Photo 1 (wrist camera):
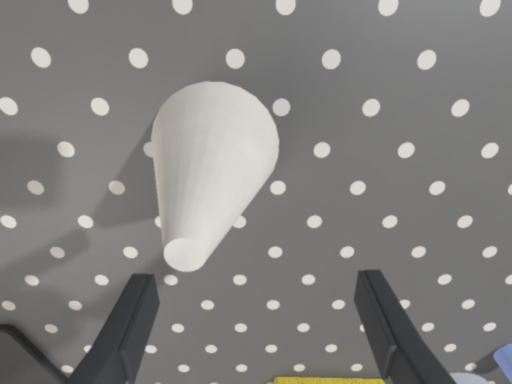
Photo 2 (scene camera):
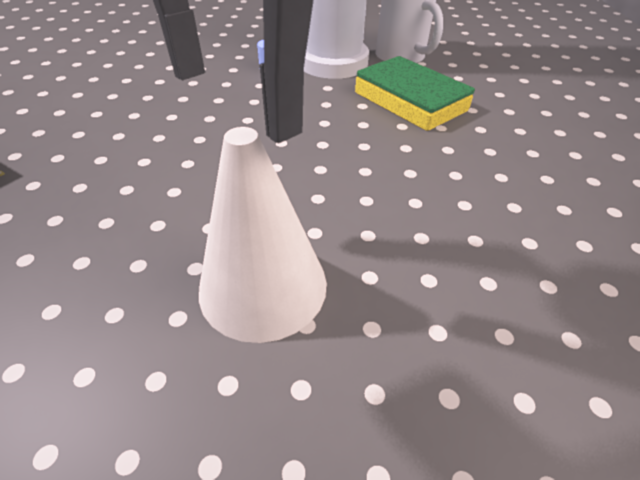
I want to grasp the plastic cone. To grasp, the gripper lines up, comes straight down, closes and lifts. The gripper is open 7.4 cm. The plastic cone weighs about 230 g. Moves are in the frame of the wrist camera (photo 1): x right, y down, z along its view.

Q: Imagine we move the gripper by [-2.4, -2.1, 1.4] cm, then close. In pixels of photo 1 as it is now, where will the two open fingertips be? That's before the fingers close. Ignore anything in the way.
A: [110, 228] and [288, 225]

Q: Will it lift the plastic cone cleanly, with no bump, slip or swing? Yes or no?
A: Yes
